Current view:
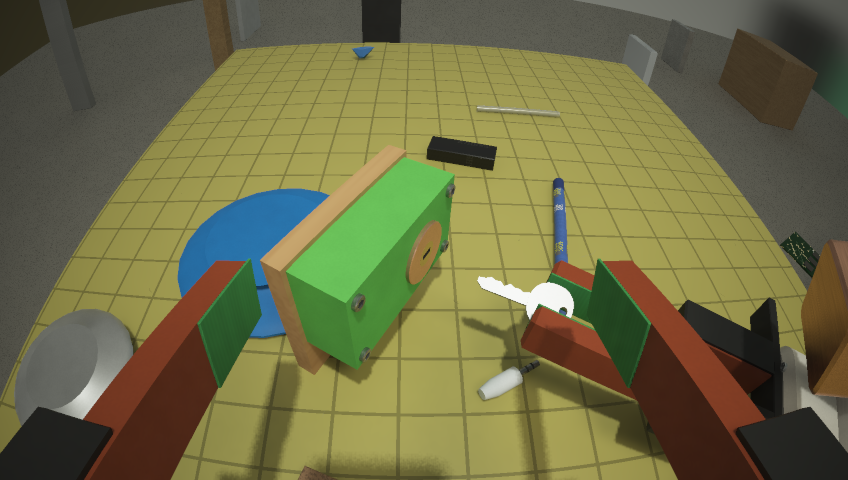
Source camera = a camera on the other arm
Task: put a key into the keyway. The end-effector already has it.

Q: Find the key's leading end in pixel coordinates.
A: [478, 279]

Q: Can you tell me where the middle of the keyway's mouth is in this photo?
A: [426, 253]

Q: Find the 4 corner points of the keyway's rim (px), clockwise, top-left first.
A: [430, 246], [429, 251], [422, 260], [423, 256]

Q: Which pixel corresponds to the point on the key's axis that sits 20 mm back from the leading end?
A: [521, 296]

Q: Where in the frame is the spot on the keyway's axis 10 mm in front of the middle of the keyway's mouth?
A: [446, 261]

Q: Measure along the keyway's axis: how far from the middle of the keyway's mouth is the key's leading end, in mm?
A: 26.2 mm

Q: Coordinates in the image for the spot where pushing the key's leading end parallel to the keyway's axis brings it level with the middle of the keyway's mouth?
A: [424, 256]

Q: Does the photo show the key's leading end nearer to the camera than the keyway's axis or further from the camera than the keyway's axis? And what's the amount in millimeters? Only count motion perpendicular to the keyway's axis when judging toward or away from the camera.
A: 1.4 mm nearer

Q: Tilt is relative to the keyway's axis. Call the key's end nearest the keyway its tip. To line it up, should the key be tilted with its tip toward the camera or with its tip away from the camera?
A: Tilt it 7° with its tip away from the camera.

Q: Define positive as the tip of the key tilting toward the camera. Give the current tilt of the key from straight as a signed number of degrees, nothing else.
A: 7

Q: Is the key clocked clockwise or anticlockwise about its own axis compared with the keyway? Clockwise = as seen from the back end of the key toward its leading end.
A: anticlockwise

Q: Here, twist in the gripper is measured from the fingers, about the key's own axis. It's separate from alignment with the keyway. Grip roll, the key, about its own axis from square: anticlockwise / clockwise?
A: anticlockwise

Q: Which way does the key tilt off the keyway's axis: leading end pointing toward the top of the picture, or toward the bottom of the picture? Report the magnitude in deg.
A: 1° down

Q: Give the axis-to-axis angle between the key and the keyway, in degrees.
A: 7
